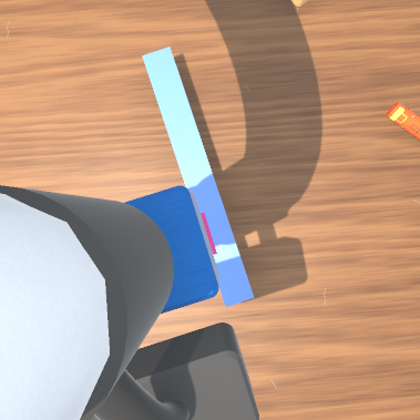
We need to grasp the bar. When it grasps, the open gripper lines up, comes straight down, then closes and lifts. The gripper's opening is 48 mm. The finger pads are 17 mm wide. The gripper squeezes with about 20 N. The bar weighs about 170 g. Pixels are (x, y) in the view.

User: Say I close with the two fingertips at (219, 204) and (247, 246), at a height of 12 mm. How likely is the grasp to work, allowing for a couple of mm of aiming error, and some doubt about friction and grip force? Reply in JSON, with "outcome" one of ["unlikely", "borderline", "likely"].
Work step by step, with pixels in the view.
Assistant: Way in: a finger hits the bar at (211, 208).
Answer: {"outcome": "unlikely"}
